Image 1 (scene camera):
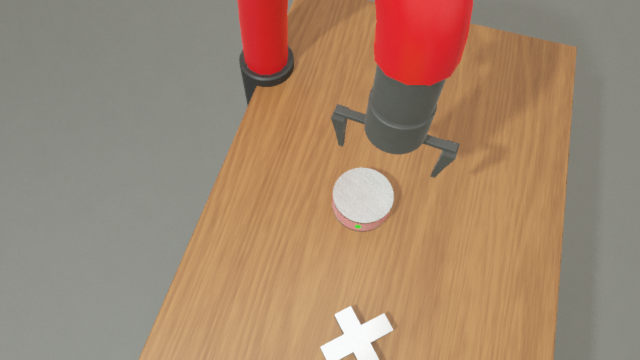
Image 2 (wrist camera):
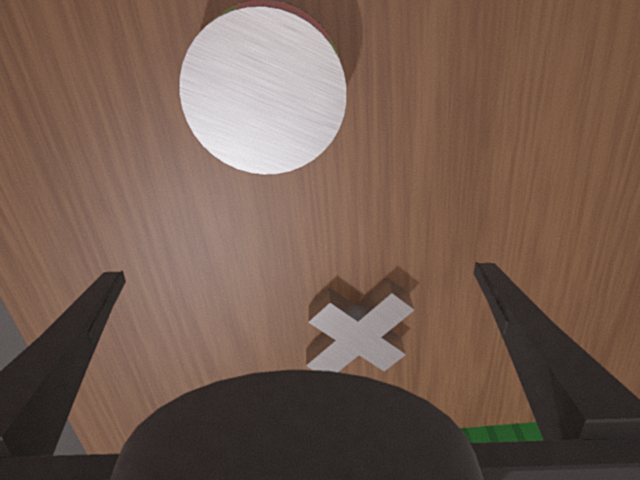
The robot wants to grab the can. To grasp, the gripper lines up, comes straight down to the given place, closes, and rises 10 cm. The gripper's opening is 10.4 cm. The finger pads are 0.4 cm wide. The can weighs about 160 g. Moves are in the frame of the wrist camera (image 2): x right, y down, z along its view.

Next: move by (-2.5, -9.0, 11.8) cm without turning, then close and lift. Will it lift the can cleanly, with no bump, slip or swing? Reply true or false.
true

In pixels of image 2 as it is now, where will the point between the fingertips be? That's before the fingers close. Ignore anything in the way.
(263, 89)

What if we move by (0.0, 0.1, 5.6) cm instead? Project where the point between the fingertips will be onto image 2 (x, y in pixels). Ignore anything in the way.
(305, 265)

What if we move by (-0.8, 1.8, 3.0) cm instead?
(282, 315)
